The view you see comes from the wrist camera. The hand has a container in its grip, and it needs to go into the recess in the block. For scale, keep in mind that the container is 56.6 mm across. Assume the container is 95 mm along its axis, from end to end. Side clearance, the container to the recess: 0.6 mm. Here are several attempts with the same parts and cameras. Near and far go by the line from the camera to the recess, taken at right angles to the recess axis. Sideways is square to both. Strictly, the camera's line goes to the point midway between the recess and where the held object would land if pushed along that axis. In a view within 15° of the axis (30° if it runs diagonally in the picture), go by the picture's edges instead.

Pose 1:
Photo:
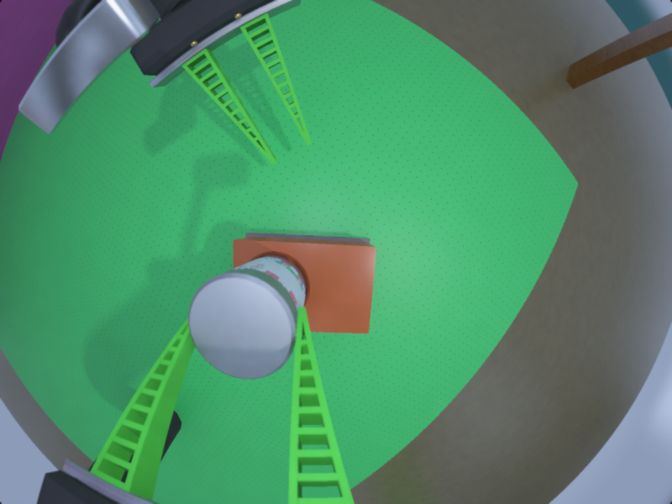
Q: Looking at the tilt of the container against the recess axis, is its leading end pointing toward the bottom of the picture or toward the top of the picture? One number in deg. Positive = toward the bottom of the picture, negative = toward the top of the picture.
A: 2

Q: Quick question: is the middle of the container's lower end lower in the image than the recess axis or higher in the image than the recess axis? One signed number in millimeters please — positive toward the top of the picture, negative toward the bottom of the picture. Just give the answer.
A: -0.3

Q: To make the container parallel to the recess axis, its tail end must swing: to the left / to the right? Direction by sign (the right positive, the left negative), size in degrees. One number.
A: -1

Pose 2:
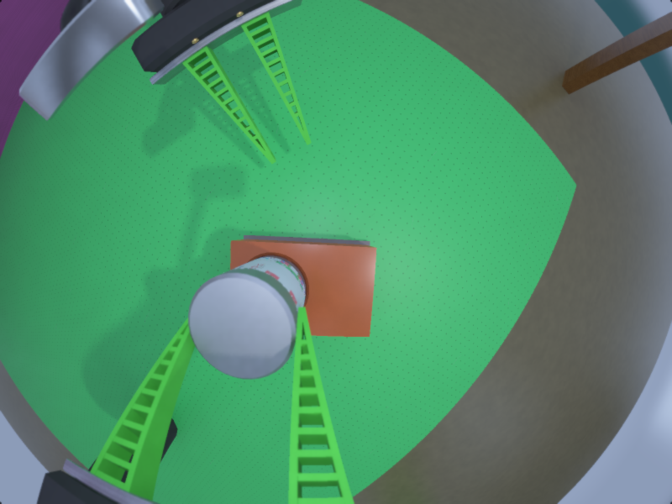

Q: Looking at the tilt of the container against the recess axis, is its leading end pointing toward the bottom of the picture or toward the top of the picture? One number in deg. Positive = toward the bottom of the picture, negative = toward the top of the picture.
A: 0

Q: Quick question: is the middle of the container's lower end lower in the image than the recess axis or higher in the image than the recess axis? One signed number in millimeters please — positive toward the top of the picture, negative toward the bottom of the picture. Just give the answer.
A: 0.0

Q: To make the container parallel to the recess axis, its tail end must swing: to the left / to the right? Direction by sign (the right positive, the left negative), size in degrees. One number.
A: 0

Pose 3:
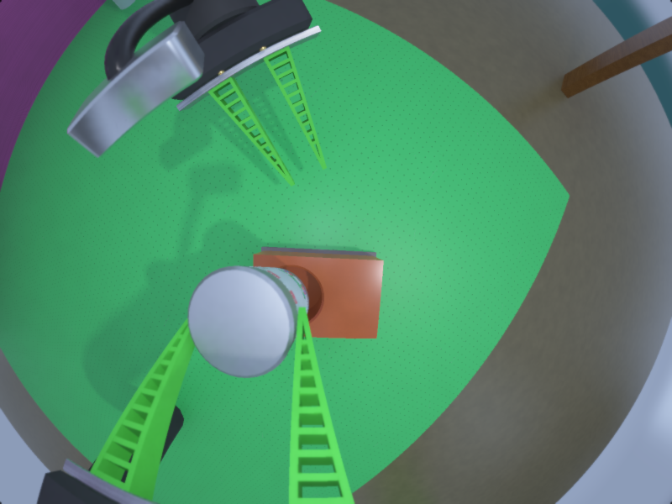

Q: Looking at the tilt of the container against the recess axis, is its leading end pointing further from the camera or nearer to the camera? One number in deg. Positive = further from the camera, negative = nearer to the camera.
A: 6

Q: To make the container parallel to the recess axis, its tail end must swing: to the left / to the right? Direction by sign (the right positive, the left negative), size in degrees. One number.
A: 6

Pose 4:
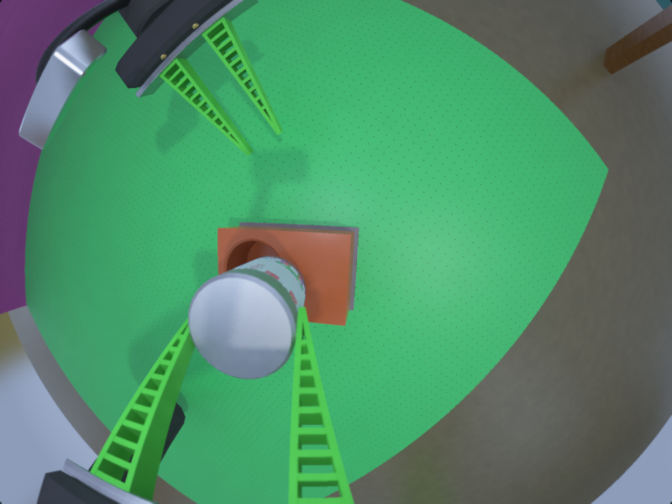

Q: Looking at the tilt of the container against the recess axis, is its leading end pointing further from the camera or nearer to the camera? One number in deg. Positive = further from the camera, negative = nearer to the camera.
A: 11

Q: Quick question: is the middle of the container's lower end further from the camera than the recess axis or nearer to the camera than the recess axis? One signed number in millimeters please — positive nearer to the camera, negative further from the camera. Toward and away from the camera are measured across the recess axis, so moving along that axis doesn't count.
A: 14.3
